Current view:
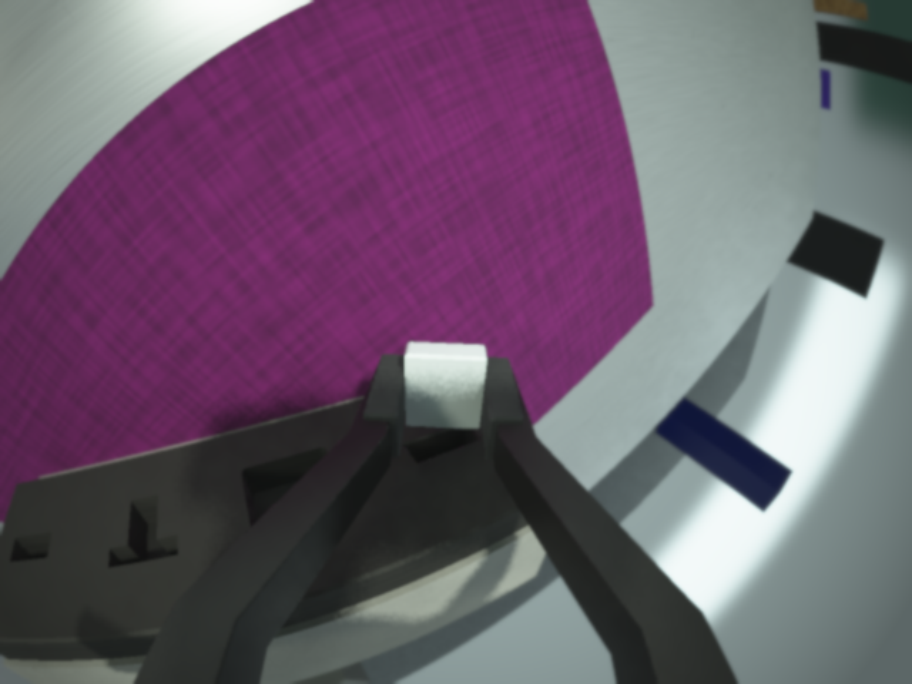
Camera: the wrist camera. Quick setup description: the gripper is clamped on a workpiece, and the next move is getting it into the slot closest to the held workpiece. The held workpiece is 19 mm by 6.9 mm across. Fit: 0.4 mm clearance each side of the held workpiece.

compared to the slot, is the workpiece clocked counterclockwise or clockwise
clockwise
